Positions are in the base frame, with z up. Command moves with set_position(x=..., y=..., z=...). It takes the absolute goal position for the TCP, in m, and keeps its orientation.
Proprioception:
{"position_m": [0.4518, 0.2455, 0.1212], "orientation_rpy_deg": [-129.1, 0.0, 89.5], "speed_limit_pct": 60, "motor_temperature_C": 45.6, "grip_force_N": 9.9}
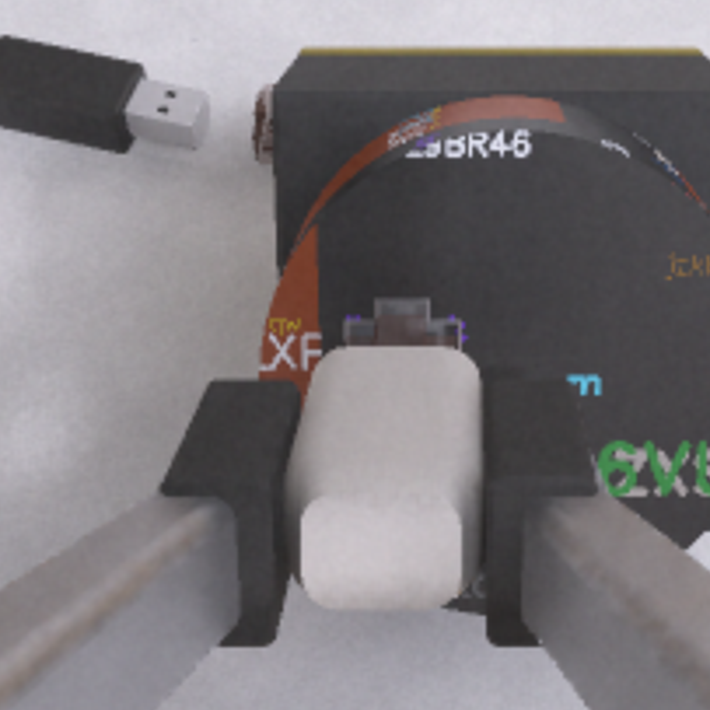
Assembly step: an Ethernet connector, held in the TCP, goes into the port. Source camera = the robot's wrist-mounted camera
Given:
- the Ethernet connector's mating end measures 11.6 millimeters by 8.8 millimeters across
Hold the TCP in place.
set_position(x=0.4518, y=0.2455, z=0.1212)
